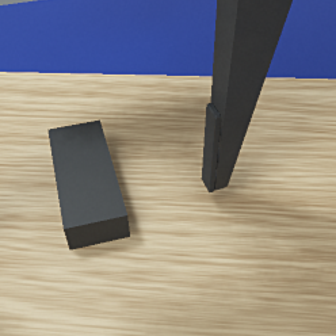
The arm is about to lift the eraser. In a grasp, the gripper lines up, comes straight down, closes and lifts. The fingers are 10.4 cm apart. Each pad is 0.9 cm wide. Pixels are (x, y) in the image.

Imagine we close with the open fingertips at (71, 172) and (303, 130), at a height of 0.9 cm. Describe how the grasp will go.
A finger hits the eraser on the way in.
